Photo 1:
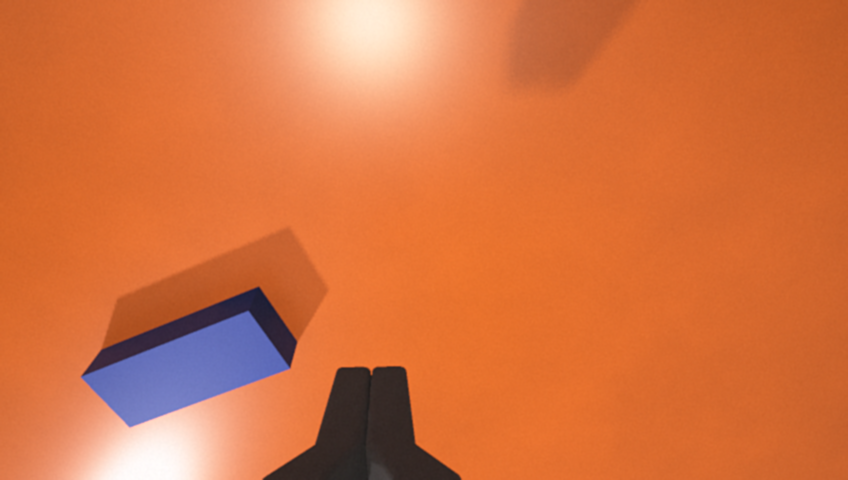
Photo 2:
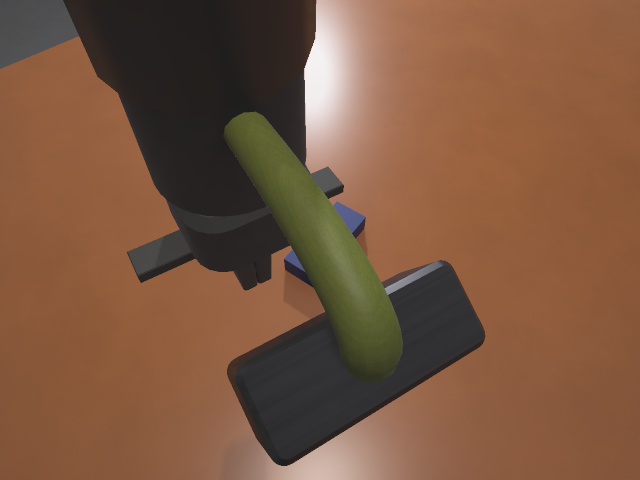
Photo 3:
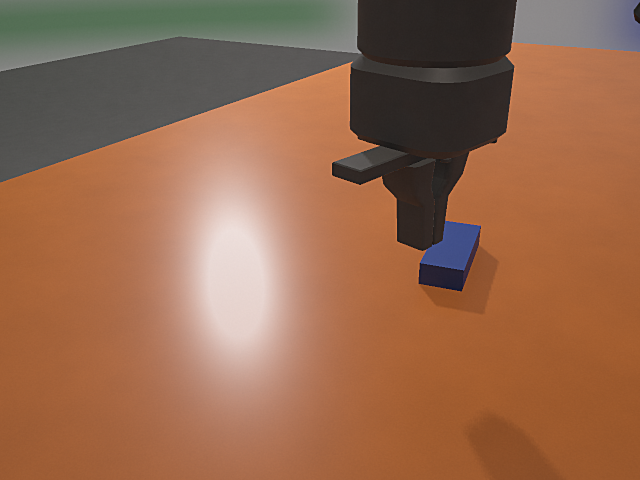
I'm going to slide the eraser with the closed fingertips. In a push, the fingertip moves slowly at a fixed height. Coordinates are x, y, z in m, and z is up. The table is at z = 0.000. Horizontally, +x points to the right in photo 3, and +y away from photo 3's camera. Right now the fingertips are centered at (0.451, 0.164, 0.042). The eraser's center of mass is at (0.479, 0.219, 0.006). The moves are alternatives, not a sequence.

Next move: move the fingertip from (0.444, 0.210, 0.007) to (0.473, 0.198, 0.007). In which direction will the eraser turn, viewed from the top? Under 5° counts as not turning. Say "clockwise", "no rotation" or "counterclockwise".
counterclockwise

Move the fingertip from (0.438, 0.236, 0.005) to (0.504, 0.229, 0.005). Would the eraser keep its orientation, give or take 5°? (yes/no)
no

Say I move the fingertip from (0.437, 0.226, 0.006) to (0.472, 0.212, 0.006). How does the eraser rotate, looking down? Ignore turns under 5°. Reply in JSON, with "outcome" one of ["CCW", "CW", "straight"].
{"outcome": "CCW"}

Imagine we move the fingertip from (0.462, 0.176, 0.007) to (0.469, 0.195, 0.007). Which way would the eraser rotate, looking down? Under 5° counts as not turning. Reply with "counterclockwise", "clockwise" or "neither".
neither

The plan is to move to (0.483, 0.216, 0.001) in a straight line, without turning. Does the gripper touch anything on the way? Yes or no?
Yes

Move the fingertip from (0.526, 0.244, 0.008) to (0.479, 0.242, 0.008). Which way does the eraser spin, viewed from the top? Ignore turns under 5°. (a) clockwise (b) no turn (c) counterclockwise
c

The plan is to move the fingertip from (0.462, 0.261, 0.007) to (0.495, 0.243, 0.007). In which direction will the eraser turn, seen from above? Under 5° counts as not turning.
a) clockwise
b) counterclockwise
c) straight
a

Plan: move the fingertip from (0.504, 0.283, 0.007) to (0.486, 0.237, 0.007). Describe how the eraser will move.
It slides along with almost no turn.

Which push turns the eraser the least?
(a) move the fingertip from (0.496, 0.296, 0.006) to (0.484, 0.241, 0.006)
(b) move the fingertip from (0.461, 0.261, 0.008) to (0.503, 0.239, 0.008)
(a)

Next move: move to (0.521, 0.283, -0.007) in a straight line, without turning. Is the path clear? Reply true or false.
false

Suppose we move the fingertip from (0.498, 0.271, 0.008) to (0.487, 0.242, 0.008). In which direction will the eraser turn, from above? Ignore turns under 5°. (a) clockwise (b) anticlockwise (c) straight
c

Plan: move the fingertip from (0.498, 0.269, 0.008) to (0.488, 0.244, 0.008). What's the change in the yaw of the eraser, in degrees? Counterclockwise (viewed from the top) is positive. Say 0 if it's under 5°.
0

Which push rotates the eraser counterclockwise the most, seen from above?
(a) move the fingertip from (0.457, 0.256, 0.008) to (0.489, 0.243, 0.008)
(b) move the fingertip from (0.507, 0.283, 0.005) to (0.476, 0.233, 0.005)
(b)

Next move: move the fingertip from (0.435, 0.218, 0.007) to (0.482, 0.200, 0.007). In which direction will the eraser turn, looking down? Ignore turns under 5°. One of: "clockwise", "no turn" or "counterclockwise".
counterclockwise
